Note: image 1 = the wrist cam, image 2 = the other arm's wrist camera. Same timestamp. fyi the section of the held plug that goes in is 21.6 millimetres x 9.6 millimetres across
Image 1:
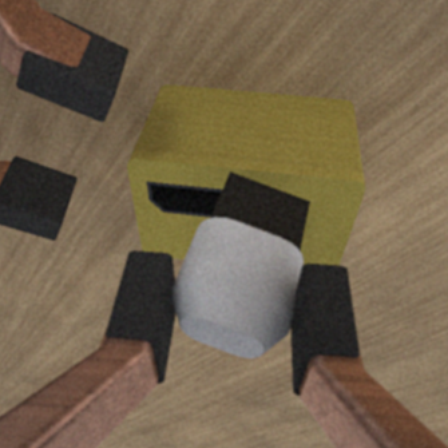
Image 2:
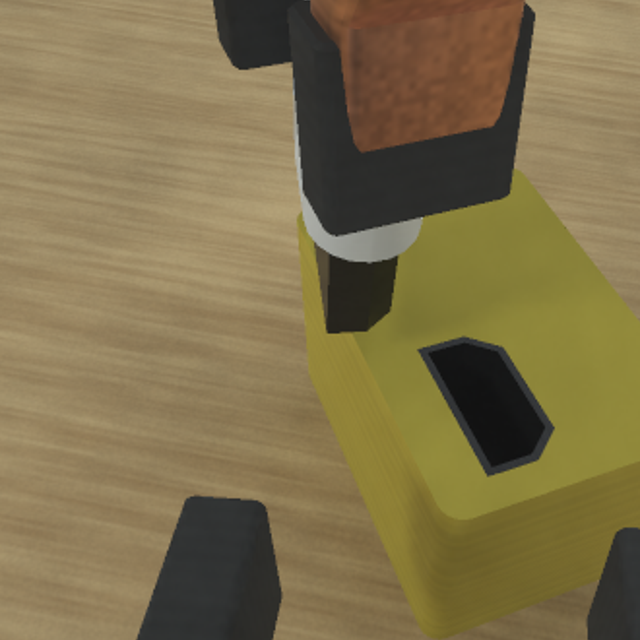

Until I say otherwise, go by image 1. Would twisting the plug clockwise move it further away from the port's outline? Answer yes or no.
Yes
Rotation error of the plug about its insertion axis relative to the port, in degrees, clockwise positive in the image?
+12
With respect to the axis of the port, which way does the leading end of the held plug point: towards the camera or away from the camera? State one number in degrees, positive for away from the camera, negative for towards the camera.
-1
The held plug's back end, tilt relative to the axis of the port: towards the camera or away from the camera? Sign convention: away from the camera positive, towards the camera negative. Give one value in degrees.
+1
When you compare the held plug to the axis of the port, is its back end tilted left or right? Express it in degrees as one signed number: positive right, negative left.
-8
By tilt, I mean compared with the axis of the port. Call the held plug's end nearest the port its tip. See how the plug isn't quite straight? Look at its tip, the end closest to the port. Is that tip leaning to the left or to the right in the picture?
Right
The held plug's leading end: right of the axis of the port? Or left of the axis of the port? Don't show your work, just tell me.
right
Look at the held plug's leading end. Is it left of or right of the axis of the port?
right
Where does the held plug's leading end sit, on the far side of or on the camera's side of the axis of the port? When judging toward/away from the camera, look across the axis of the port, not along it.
camera's side
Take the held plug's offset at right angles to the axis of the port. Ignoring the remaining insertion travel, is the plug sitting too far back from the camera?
No.
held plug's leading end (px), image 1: x=264, y=197
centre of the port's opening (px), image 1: x=188, y=200
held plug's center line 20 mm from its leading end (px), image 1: x=246, y=256
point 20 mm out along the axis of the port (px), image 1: x=175, y=252
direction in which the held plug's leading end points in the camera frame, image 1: [0.27, -0.69, 0.67]
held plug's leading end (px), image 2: x=350, y=272
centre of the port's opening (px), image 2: x=489, y=397
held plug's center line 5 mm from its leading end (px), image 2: x=352, y=249
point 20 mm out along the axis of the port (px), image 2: x=510, y=298
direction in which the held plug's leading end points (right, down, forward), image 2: [-0.11, 0.48, 0.87]
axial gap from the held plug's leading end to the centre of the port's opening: 9 mm
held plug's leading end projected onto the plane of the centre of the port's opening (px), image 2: x=351, y=316
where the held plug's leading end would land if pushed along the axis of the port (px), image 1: x=266, y=175
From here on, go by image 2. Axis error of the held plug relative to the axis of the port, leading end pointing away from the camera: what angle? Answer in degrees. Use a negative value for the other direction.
+7
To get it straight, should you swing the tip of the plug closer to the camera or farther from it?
closer
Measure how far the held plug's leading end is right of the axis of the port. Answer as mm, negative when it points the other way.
-22
